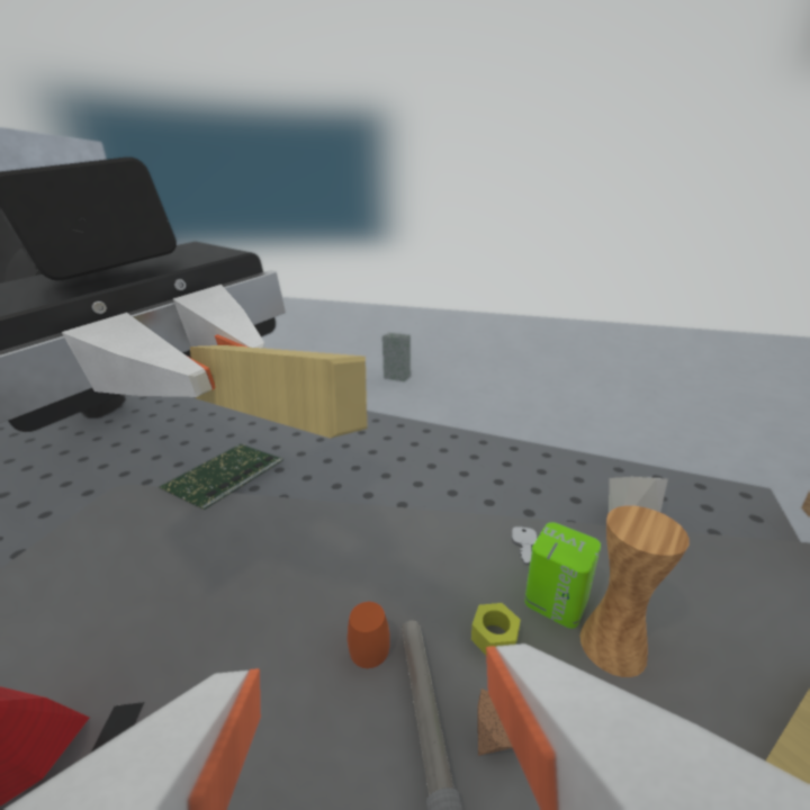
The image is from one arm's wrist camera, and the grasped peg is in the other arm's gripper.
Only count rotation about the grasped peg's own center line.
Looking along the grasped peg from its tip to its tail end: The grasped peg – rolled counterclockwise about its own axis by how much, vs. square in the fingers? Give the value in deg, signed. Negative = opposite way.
-19
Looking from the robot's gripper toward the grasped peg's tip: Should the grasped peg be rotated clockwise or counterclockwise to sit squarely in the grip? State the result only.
Clockwise
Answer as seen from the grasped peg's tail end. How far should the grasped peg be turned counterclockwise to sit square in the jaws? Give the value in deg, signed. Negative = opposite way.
-19
